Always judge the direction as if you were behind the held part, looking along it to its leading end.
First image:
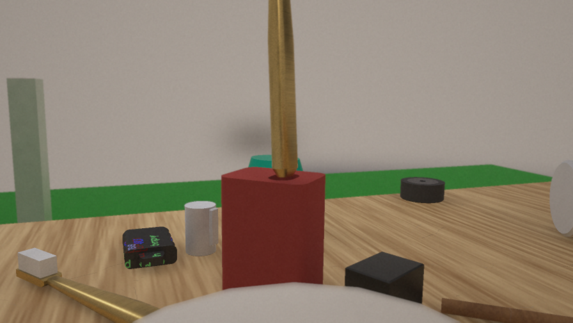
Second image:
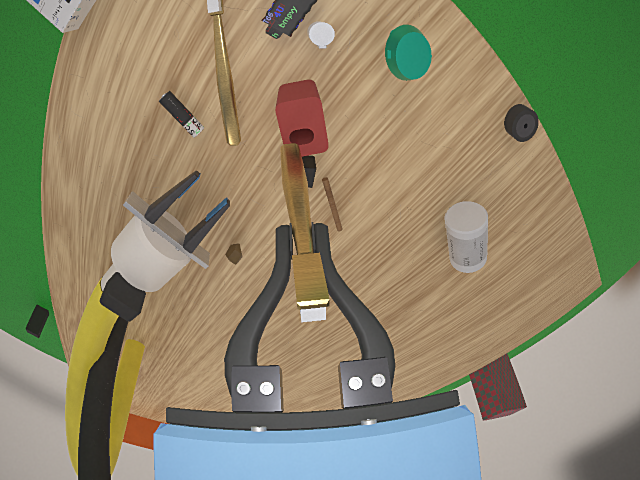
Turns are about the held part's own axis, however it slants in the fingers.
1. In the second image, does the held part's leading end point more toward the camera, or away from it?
Away
